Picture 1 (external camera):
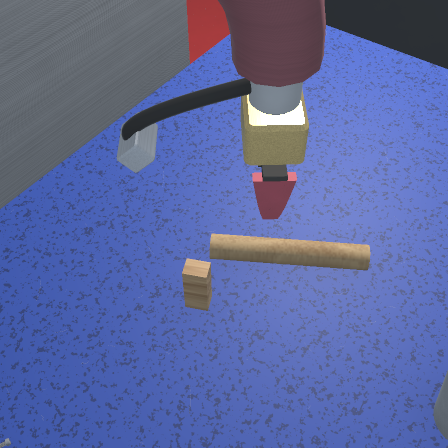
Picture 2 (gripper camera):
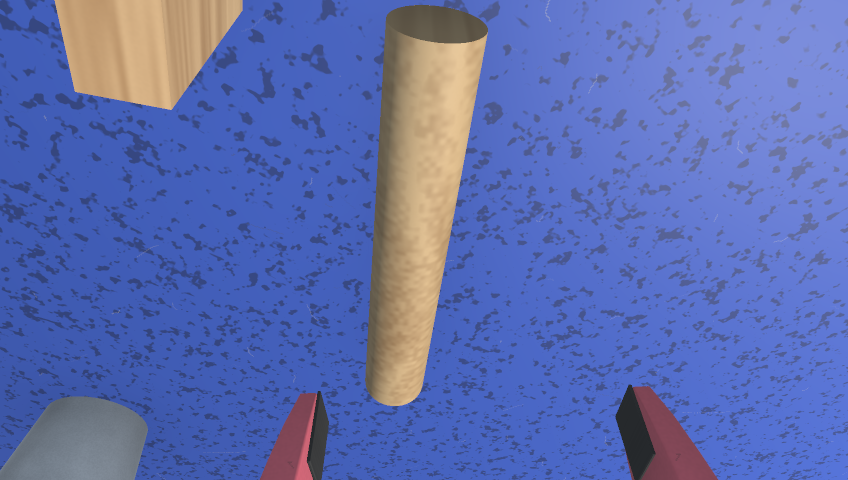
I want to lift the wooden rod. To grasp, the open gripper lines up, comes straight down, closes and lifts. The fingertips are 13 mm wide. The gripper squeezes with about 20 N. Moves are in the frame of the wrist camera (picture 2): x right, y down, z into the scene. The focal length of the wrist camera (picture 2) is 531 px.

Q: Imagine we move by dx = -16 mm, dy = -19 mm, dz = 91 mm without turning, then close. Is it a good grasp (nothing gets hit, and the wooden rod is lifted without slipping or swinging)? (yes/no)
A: yes

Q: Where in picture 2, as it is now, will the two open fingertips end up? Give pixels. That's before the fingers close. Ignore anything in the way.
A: [326, 289] and [496, 285]

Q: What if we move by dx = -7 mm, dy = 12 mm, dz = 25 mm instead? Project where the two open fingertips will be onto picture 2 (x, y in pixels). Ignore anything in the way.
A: [315, 421] and [560, 416]

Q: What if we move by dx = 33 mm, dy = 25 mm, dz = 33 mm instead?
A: [458, 458] and [691, 453]

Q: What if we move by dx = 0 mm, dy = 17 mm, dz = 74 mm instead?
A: [362, 389] and [546, 385]

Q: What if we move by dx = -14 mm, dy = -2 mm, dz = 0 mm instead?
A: [263, 396] and [559, 390]

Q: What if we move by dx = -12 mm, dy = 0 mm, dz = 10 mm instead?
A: [283, 392] and [557, 387]

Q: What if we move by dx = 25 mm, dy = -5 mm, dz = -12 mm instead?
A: [434, 402] and [763, 395]
